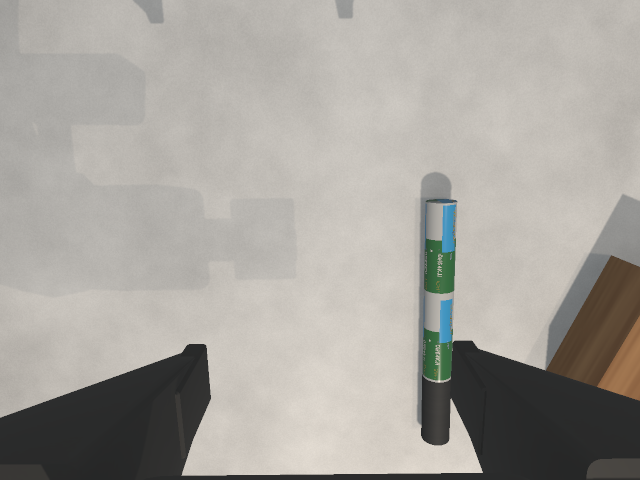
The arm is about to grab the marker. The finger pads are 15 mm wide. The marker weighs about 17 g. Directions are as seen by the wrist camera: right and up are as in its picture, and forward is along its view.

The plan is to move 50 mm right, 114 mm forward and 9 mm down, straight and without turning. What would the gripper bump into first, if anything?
Nothing
